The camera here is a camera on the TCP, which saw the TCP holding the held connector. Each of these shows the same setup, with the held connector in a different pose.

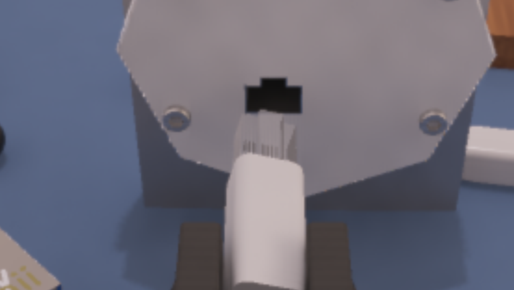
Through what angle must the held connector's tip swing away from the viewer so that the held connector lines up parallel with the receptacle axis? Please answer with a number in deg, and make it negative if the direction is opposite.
2
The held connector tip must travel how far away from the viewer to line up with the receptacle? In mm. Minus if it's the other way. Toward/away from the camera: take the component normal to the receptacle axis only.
-1.1
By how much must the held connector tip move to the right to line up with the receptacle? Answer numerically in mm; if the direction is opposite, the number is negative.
1.6
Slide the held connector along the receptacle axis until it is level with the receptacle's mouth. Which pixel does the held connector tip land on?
(265, 103)
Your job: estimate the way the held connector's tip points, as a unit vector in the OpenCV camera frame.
[0.00, -0.64, 0.77]

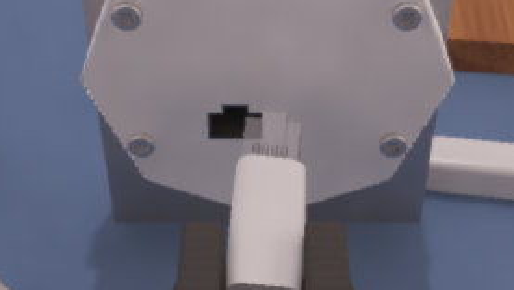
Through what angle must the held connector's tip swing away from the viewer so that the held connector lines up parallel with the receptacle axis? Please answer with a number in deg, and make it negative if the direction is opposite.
0
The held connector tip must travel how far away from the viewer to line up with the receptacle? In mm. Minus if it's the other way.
6.1
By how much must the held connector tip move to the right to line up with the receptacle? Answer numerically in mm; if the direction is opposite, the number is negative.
-8.0
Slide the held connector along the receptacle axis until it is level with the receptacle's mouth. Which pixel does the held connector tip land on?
(272, 104)
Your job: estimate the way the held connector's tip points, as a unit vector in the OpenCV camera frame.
[0.04, -0.64, 0.77]

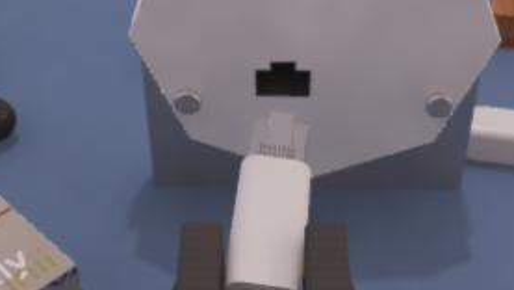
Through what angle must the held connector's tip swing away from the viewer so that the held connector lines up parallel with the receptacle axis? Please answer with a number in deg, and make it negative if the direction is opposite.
0
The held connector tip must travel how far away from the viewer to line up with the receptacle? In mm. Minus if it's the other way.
-1.4
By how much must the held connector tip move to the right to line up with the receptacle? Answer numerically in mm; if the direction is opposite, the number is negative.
0.5
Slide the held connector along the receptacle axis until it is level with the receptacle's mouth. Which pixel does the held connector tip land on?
(280, 88)
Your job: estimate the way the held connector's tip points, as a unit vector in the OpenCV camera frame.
[0.08, -0.64, 0.77]
